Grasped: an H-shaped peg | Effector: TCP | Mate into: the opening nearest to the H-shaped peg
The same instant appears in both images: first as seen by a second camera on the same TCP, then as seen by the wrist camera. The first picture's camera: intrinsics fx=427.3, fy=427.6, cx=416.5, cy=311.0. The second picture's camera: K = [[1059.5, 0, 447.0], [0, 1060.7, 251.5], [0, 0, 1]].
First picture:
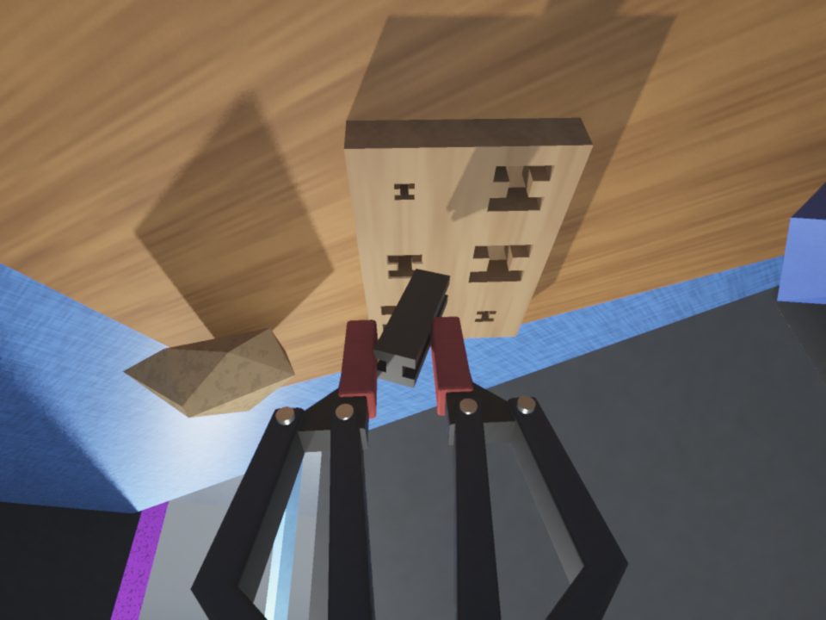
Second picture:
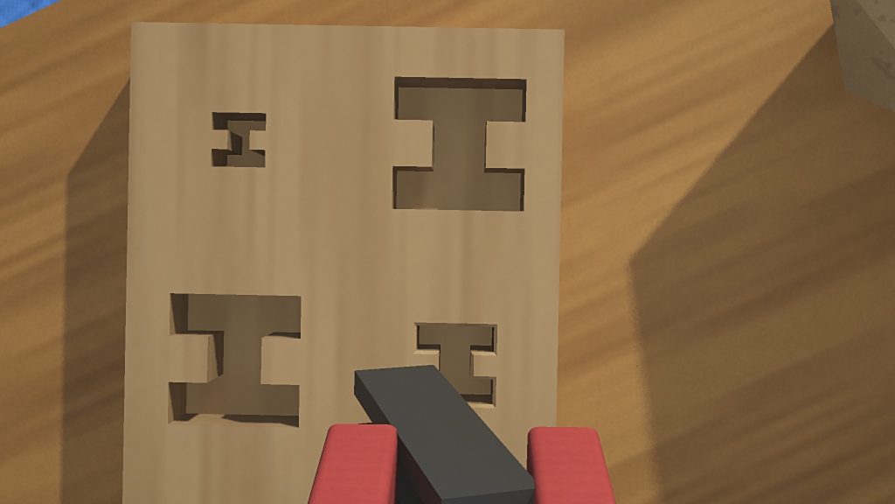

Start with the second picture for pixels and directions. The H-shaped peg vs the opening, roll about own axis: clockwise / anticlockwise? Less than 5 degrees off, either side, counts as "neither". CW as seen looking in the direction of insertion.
neither

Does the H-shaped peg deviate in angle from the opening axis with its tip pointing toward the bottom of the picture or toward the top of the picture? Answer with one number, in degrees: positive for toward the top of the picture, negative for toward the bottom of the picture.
14

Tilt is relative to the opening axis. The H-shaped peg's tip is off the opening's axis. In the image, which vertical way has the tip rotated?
Up
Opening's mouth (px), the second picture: (454, 365)

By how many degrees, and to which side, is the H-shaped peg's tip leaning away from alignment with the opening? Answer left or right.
19 degrees, left
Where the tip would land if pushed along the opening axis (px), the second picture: (398, 393)
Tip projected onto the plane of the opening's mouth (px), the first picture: (429, 258)
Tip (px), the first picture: (432, 286)
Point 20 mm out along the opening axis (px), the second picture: (453, 380)
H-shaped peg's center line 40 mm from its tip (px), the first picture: (397, 362)
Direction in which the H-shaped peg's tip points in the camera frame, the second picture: [-0.32, -0.25, 0.91]
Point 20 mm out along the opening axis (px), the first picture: (407, 308)

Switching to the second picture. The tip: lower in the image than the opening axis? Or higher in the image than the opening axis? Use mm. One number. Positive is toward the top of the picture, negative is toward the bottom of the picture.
-4.9

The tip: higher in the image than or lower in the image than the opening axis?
Lower
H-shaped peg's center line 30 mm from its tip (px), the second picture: (454, 492)
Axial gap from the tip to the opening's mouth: 13.8 mm
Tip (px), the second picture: (393, 405)
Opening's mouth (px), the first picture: (405, 267)
